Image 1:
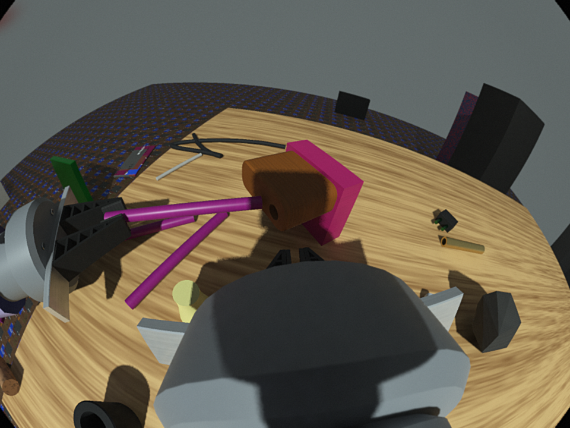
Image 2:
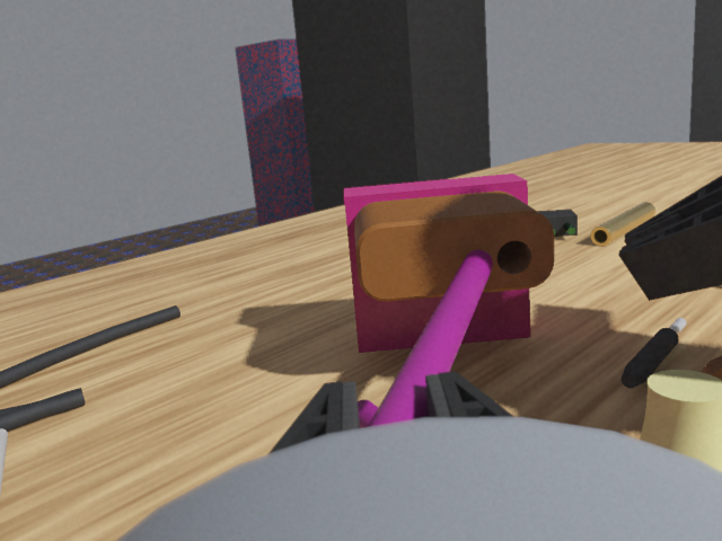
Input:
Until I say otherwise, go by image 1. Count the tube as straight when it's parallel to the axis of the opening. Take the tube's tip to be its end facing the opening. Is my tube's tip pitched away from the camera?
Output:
No.

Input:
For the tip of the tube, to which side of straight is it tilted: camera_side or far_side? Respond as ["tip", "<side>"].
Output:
["tip", "camera_side"]

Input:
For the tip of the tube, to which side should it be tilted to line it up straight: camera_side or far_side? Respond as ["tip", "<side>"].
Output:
["tip", "far_side"]

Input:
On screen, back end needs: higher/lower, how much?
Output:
Lower, 14°

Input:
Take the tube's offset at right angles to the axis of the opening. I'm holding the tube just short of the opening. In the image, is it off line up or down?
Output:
up

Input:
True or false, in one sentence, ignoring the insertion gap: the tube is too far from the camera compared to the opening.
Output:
True, it is too far from the camera.

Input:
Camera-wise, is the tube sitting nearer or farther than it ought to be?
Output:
farther

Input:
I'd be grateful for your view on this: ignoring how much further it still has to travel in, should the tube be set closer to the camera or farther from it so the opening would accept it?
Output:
closer
